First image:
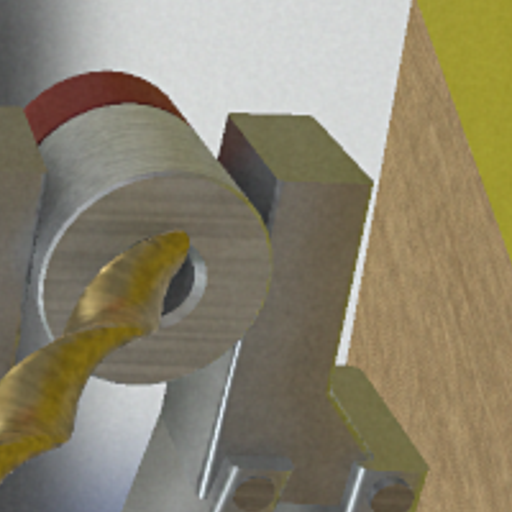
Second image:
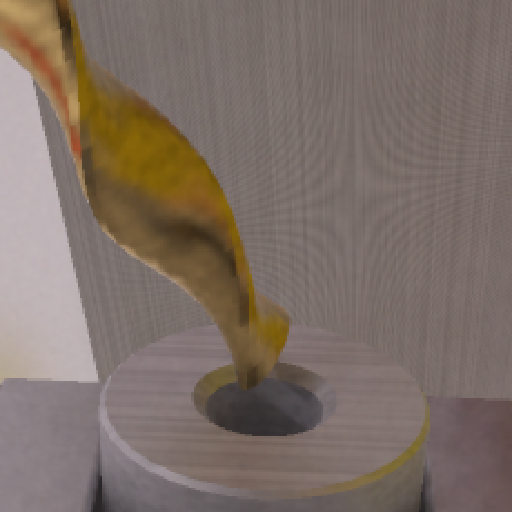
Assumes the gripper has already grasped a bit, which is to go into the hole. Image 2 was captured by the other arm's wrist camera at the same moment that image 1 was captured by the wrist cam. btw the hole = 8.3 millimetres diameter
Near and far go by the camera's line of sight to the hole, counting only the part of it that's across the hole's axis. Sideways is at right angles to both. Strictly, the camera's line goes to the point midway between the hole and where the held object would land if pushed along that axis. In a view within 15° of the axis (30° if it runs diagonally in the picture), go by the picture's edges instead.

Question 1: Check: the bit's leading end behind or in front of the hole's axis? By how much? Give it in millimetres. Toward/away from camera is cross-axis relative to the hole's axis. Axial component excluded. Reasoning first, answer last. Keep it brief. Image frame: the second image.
The second image: leading end at (264,348), hole at (264,396)
The first image: leading end at (163,260), hole at (154,284)
Let g be the gap along the axis, d the offset away from the second image's camera, and s the offset to the right in the second image
s ≈ -0.2 mm
In the second image it looks 3.4 mm out along the axis: 0.85 g + 0.52 d = 3.4
In the first image it looks -1.6 mm out along the axis: 0.43 g - 0.74 d + 0.52 s = -1.6
Solving: g = 2.0 mm, d = 3.2 mm
Answer: 3.2 mm behind
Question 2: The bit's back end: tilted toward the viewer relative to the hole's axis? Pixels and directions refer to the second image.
Yes
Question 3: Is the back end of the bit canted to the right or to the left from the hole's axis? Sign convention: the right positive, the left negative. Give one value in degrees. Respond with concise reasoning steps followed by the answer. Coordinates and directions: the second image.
Leading end at (264,348)
20 mm back along its center line: (106,128)
If it were straight, that would be at (276,67)
The difference has a component of 166.2 px to the left
At about 16.16 px/mm, that's 166.2 / 16.16 = 10.3 mm
Its back end leans asin(10.3 / 20) = 31° that way, so its leading end points to the right
Answer: -31
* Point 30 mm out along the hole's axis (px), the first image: (227,420)
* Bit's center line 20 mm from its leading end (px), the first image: (78,359)
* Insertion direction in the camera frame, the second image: [-0.02, 0.84, 0.54]
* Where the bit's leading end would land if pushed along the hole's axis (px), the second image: (263,373)
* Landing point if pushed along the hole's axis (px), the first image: (159,253)
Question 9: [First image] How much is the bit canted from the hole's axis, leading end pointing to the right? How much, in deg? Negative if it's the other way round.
31
